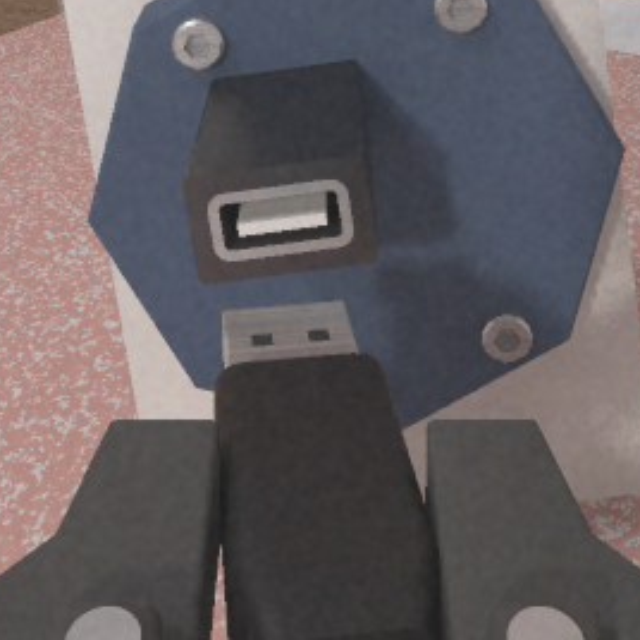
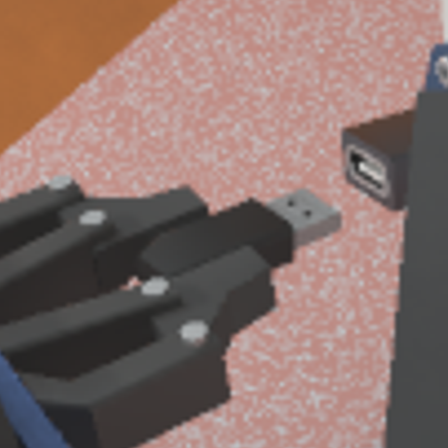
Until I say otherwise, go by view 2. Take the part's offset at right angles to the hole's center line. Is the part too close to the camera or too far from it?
Too far
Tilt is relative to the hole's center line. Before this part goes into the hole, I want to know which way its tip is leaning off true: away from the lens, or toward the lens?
Away from the lens
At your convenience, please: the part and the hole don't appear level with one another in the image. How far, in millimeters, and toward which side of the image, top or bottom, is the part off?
Toward the bottom, 4.5 mm
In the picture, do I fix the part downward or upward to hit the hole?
Fix it upward in the picture.
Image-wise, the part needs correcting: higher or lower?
Higher
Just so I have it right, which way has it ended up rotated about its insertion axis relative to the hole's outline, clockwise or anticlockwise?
Clockwise
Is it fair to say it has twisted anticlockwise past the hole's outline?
No
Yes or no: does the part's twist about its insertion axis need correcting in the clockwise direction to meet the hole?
No
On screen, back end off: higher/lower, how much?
Lower, 4°
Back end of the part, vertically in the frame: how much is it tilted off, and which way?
4°, down
